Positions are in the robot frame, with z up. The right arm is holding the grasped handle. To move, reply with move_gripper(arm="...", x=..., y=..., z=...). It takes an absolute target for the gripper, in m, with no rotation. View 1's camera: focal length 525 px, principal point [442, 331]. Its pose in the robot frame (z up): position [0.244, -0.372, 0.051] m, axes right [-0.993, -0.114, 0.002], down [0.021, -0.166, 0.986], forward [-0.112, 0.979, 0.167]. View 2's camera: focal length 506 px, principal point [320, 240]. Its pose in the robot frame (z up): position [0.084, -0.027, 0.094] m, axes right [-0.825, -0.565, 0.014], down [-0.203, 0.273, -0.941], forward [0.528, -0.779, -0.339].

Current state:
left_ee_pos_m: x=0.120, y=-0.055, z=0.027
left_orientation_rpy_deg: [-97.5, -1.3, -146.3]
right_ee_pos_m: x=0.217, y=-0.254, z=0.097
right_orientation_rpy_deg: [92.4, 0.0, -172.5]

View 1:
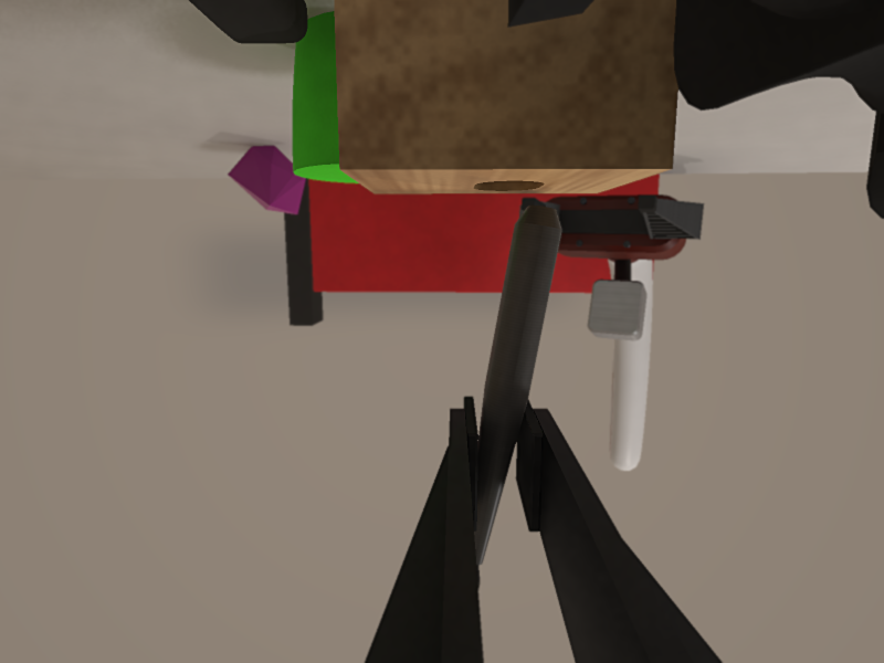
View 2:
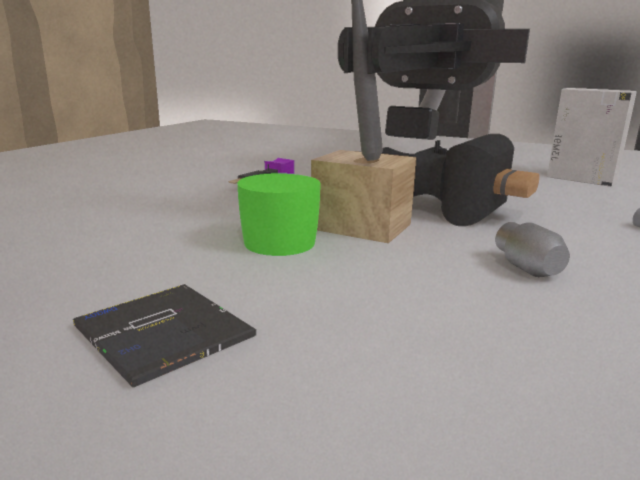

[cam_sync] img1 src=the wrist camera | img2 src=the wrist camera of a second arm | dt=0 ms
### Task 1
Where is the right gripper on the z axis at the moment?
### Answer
0.097
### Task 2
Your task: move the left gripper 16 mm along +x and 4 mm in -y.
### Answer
move_gripper(arm="left", x=0.136, y=-0.059, z=0.027)
